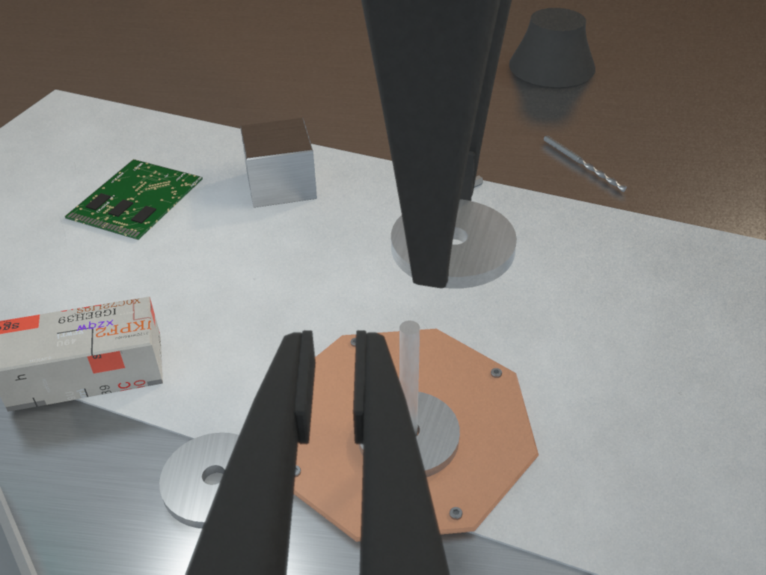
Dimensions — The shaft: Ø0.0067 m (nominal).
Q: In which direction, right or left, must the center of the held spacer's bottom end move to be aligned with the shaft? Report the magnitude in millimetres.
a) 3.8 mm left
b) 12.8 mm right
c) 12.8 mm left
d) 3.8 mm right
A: c

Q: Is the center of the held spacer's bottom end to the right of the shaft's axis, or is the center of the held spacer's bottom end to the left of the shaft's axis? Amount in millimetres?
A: 12.8 mm right

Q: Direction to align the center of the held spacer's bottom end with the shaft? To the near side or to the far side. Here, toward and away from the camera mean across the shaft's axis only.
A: near side

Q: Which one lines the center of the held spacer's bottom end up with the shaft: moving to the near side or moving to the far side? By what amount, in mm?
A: 4.6 mm to the near side
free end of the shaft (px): (409, 327)
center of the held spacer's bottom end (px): (452, 248)
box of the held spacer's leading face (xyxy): [391, 211, 515, 289]
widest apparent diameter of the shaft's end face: 20 px
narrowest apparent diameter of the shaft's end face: 14 px
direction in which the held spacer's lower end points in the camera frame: [0.01, 0.75, 0.67]
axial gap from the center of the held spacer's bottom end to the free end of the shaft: 30.2 mm
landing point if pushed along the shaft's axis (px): (448, 319)
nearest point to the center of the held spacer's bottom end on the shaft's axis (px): (410, 256)
